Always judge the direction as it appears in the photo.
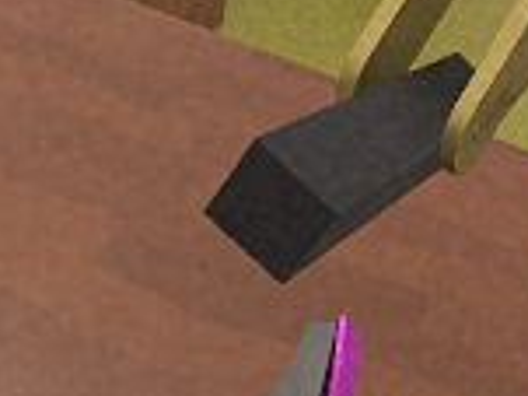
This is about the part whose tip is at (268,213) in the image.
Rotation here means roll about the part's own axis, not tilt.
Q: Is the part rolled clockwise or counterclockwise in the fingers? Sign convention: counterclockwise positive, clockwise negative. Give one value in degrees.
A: -20
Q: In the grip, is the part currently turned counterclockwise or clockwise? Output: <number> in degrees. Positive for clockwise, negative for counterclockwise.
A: +20
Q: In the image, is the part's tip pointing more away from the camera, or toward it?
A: Toward
